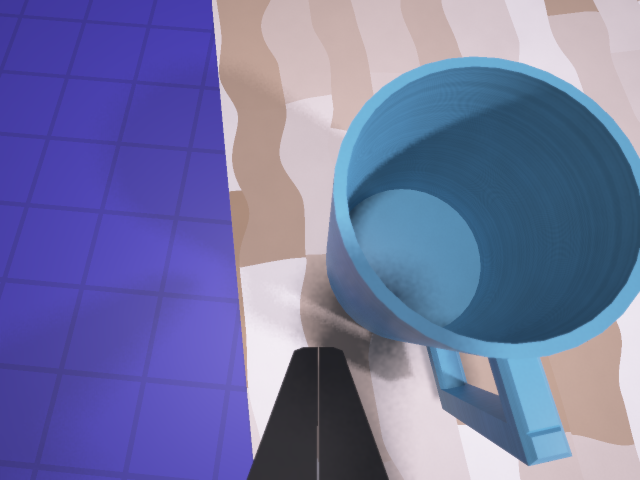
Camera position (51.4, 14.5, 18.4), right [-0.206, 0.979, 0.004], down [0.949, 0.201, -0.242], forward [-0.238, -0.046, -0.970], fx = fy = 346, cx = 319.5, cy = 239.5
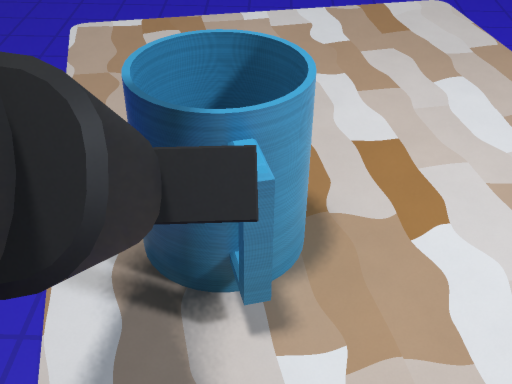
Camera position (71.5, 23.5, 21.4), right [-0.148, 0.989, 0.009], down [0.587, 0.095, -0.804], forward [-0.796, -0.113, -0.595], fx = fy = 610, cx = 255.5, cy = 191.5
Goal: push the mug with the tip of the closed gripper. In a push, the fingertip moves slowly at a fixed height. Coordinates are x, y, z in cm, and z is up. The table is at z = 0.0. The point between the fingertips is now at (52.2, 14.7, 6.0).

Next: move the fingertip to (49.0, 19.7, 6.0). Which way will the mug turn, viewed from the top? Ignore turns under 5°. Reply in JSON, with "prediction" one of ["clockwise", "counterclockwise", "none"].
{"prediction": "counterclockwise"}

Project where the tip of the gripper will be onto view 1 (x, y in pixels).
(475, 290)

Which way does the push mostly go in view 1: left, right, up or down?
right

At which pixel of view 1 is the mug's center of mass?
(431, 254)

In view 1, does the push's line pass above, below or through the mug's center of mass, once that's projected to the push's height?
Below it
